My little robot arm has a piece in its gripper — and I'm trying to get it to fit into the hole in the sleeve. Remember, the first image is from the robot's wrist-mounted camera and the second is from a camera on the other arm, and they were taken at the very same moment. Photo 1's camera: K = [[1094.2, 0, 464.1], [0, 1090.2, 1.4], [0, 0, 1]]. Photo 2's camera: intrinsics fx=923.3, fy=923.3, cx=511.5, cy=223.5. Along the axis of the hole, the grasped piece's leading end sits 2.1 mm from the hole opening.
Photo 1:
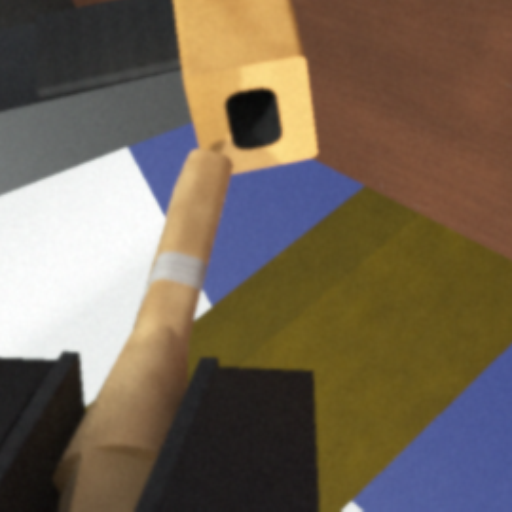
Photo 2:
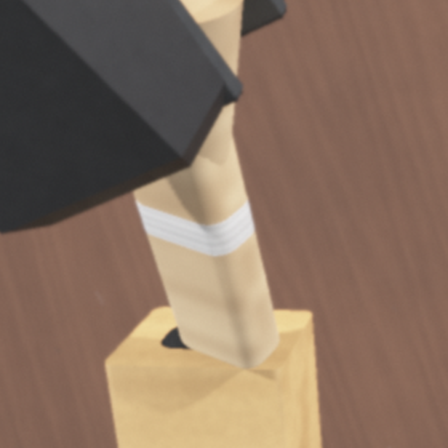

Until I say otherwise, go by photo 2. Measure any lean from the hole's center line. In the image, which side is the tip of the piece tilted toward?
Right
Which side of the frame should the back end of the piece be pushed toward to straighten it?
Right
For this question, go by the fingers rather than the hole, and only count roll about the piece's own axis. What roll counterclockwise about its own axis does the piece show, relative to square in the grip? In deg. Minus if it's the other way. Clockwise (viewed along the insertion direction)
-24
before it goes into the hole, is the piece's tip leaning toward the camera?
no
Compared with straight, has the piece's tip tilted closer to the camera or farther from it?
Farther from the camera.
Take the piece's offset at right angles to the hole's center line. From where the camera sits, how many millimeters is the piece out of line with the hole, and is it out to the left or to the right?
1.2 mm, to the right
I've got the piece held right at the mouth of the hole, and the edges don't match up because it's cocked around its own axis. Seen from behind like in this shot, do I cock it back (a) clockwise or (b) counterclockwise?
b
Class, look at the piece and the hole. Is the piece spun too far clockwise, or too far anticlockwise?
clockwise
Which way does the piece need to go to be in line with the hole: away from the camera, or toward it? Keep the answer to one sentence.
It needs to go away from the camera.
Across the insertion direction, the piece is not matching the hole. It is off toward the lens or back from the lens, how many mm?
Toward the lens, 5.6 mm.
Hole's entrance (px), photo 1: [254, 119]
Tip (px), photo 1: [204, 174]
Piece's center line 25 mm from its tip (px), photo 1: [122, 470]
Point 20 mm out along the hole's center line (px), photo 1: [292, 326]
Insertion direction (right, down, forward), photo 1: [-0.27, -0.66, 0.70]
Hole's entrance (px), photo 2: [214, 336]
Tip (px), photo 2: [231, 341]
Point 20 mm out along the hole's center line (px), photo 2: [185, 74]
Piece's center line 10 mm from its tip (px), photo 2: [200, 229]
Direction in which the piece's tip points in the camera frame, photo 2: [0.01, 0.79, 0.61]
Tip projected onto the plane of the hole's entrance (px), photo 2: [234, 368]
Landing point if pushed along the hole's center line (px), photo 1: [201, 155]
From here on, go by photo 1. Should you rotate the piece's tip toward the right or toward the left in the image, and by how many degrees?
Toward the left, 18°
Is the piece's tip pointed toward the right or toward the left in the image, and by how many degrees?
Toward the right, 18°
